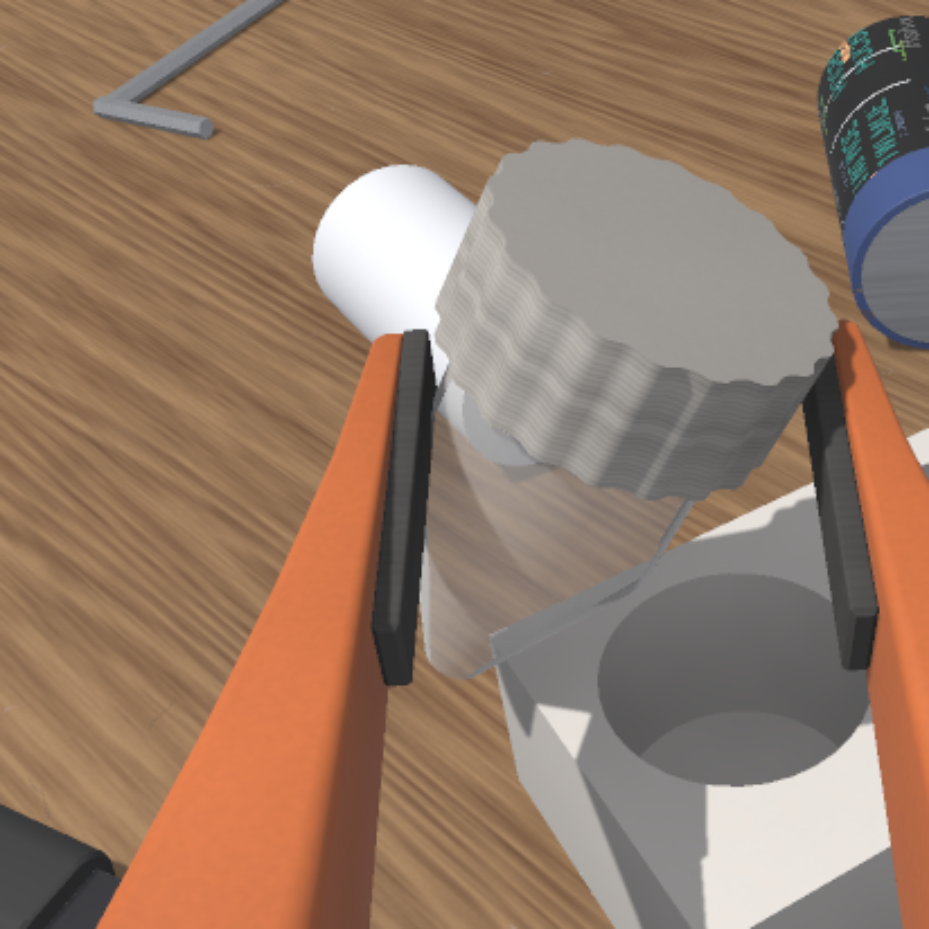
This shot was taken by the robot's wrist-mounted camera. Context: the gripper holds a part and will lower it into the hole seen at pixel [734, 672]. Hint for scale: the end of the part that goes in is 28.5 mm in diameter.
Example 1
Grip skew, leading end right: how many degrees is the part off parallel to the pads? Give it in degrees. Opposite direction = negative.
-25
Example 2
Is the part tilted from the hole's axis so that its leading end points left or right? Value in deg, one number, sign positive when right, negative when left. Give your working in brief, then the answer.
Leading end at [454, 654]
50 mm back along its center line: [627, 328]
If it were straight, that would be at [372, 300]
The difference has a component of 247.8 px right
At about 10.55 px/mm, that's 247.8 / 10.55 = 23.5 mm
Its upper end leans asin(23.5 / 50) = 28° that way, so its leading end points left
So: -28
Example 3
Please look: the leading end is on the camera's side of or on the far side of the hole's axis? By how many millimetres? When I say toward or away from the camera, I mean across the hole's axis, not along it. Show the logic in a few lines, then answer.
Leading end at [454, 654], hole at [734, 672]
Gap along the axis ≈ 3.4 mm
Pushed straight in, it lands at [459, 673]
Its miss has a component of 40.9 px away from the camera
Scale that way ≈ 6.65 px/mm
Offset = 40.9 / 6.65 = 6.2 mm
So: far side, 6.2 mm
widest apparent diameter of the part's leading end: 62 px
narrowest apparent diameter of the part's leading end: 45 px
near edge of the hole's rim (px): [761, 784]
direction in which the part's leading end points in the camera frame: [-0.40, 0.72, 0.57]
